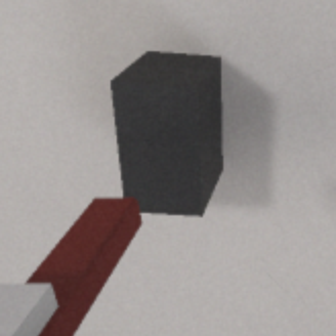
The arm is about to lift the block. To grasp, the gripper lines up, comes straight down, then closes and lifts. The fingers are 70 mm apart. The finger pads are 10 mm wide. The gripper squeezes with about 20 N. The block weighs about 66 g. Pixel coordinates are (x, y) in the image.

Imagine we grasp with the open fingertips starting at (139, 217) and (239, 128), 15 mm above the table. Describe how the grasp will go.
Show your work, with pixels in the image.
Way in: clear.
The fingers overlap it by 24 mm from their tips.
They meet a corner or a slope.
That's too steep for friction to hold.
Answer: It slips out as the fingers close.
